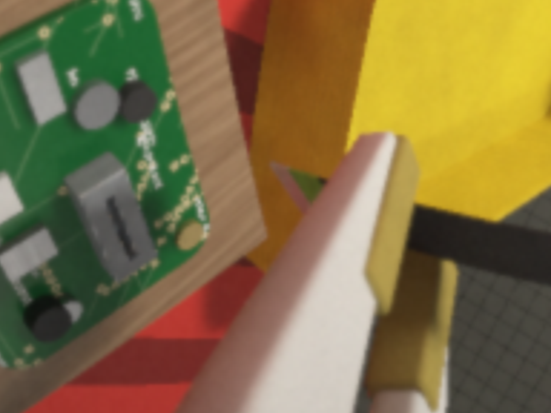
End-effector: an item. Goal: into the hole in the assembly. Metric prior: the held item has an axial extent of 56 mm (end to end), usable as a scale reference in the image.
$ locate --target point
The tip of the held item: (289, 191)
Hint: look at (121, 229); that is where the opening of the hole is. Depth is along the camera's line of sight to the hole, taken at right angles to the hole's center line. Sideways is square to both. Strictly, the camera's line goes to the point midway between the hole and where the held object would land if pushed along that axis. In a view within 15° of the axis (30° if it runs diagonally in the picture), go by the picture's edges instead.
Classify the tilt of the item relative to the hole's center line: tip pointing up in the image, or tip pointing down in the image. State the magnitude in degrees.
13 degrees down
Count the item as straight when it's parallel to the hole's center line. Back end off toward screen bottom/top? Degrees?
Toward screen top, 13°
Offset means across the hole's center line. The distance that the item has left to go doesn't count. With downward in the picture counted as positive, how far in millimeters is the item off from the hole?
-23 mm
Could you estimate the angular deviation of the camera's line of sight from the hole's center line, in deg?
50
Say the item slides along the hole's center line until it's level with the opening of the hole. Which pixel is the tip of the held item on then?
(233, 148)
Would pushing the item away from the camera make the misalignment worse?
Yes
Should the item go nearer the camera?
Yes
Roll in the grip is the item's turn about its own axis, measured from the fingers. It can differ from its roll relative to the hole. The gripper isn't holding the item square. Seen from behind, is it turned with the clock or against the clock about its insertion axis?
It's turned against the clock.
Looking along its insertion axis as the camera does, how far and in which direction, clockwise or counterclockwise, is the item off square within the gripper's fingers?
It's 10° counterclockwise off square in the fingers.
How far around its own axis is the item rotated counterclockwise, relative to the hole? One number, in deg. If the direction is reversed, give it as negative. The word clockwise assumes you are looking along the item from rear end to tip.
10
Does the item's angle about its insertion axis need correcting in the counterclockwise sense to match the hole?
No.
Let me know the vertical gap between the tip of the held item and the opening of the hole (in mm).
14
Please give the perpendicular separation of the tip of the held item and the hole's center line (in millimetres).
24
